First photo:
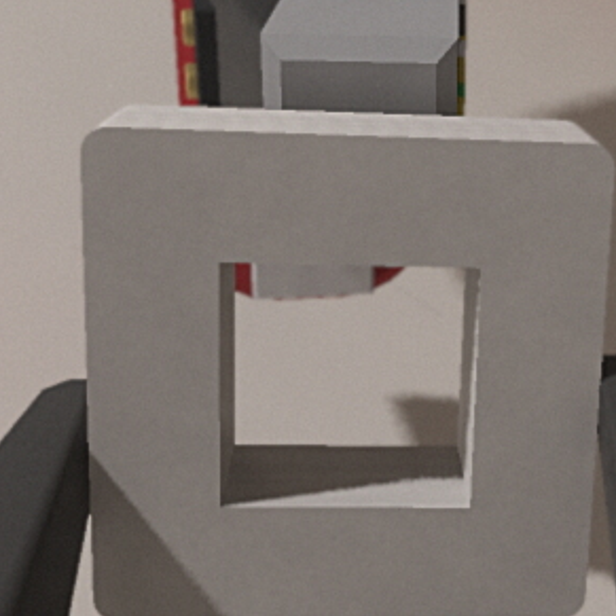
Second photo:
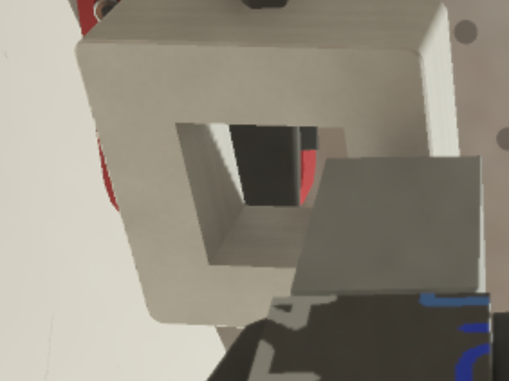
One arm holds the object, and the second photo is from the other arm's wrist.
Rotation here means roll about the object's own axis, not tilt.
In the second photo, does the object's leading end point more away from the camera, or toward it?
toward

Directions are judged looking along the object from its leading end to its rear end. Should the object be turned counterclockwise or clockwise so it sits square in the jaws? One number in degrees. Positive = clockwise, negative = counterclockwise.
5

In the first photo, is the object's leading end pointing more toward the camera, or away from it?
away

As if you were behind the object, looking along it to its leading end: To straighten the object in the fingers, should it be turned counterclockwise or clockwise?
counterclockwise
